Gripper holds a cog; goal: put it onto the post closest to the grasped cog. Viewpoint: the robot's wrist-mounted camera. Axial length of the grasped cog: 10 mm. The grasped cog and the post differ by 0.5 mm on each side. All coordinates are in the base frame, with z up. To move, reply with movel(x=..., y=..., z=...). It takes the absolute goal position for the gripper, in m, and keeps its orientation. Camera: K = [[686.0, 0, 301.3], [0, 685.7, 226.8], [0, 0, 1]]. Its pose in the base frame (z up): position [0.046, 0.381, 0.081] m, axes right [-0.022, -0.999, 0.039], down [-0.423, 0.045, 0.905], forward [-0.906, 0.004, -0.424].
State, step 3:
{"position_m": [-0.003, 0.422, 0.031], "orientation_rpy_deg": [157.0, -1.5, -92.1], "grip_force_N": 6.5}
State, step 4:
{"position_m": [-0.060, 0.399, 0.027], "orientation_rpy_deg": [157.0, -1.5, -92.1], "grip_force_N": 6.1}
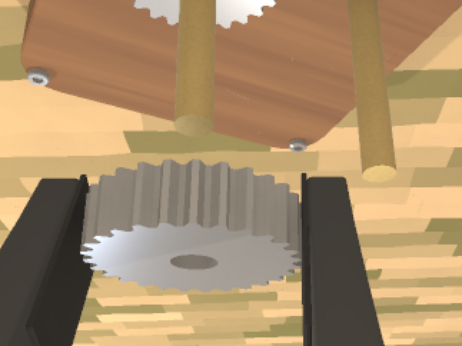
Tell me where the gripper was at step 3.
[-0.003, 0.422, 0.031]
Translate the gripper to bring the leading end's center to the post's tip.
movel(x=-0.055, y=0.399, z=0.014)
